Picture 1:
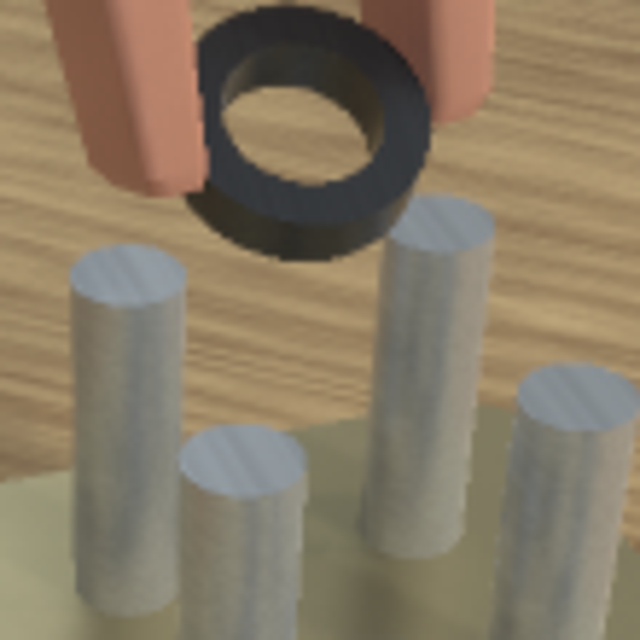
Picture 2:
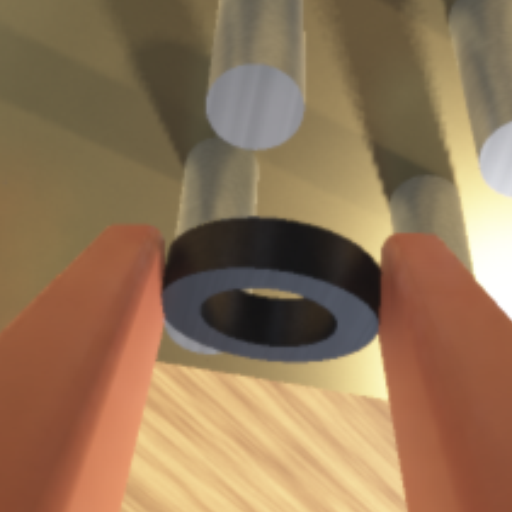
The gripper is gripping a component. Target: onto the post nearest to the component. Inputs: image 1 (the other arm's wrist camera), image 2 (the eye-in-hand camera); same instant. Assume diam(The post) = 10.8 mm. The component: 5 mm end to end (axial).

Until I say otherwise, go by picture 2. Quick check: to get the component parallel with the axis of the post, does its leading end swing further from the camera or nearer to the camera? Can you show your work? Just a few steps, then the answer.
If it were straight, the component would be seen about 37° from end-on
It's seen about 64° from end-on
Its tail end leans 64 - 37 = 27° further from the camera, so its leading end points nearer to the camera
Answer: Further
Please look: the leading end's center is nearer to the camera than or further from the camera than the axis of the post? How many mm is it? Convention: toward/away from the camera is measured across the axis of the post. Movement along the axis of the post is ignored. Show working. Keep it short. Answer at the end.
Picture 2: leading end at [274, 268], post at [255, 107]
Picture 1: leading end at [290, 154], post at [242, 459]
Let g be the gap along the axis, d the offset away from picture 2's camera, and s the offset to the right in picture 2
s ≈ 2.7 mm
In picture 2 it looks 14.5 mm out along the axis: 0.5 g + 0.87 d - 0.02 s = 14.5
In picture 1 it looks 23.3 mm out along the axis: 0.83 g - 0.49 d + 0.29 s = 23.3
Solving: g = 27.6 mm, d = 0.8 mm
Answer: 0.8 mm further
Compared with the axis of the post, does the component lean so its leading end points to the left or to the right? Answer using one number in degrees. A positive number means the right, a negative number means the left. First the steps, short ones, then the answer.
Leading end at [274, 268]
10 mm back along its center line: [262, 369]
If it were straight, that would be at [272, 339]
The difference has a component of 9.0 px to the left
At about 11.51 px/mm, that's 9.0 / 11.51 = 0.8 mm
Its tail end leans asin(0.8 / 10) = 5° that way, so its leading end points to the right
Answer: 5
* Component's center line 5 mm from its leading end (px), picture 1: [303, 113]
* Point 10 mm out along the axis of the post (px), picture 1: [246, 357]
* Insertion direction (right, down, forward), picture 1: [-0.01, 0.71, 0.71]
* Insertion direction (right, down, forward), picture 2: [0.02, -0.60, 0.80]
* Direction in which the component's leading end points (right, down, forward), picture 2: [0.11, -0.89, 0.45]
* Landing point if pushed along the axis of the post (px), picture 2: [279, 115]
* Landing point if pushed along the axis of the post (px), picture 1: [275, 456]
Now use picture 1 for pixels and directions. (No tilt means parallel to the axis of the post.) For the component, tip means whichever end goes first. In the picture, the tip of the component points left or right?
left
